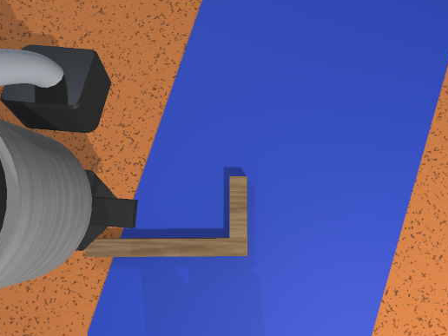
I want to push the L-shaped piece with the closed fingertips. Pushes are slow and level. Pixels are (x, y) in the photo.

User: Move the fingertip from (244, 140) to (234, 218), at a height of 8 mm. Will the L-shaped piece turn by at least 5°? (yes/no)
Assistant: yes
